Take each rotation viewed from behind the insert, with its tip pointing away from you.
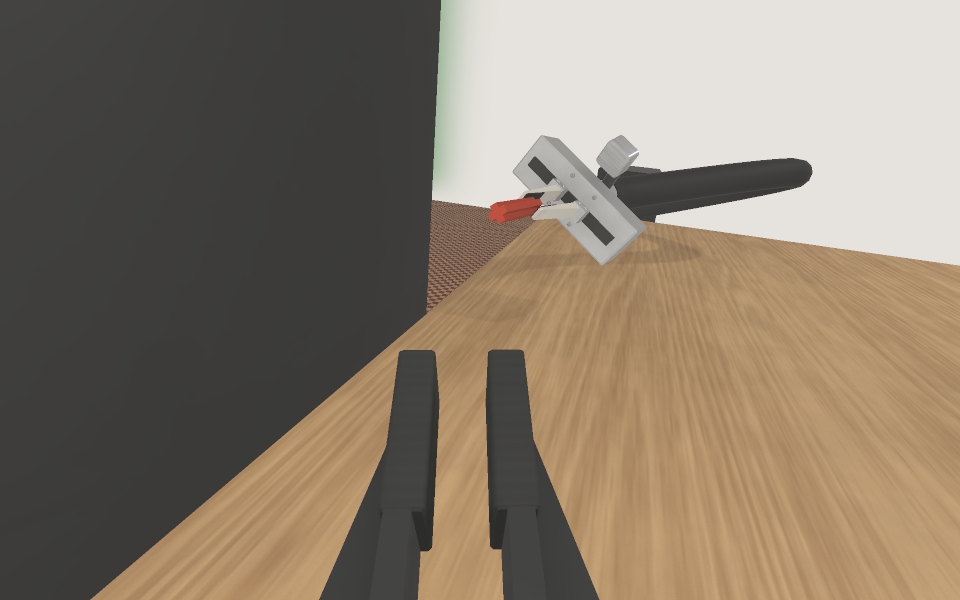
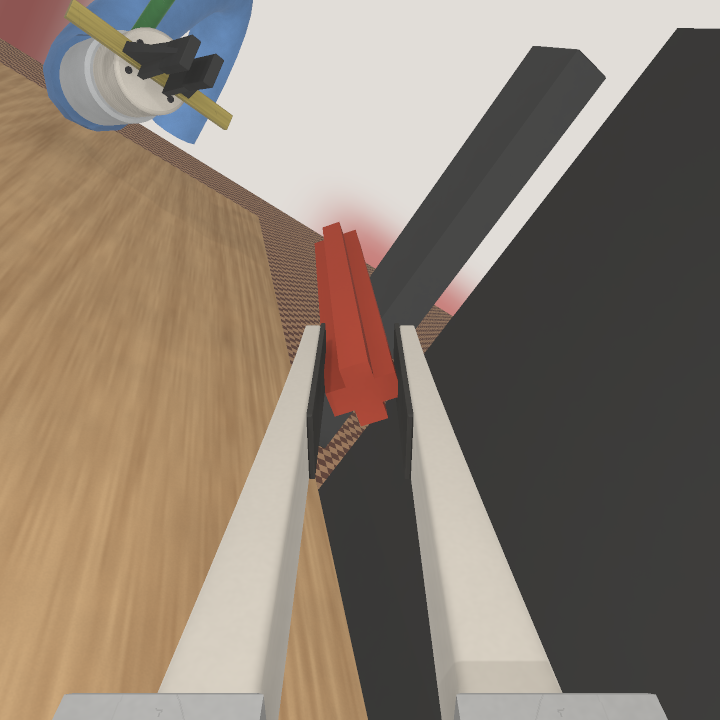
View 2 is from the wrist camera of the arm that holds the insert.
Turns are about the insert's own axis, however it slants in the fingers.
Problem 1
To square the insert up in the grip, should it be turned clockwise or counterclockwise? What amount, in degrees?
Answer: Clockwise, 17.3°
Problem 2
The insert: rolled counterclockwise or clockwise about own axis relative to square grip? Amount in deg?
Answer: Counterclockwise, 17.3°
